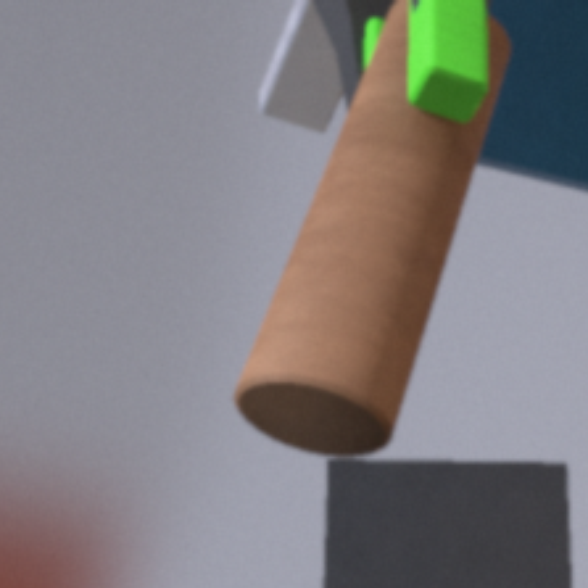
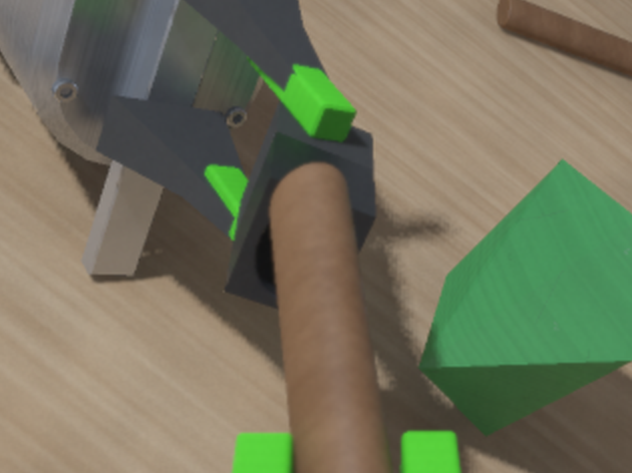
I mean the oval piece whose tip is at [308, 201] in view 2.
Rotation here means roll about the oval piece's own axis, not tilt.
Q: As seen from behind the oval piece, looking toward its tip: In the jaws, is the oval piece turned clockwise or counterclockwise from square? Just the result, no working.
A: clockwise

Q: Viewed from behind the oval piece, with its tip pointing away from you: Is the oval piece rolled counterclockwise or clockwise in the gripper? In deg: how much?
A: clockwise, 19 degrees
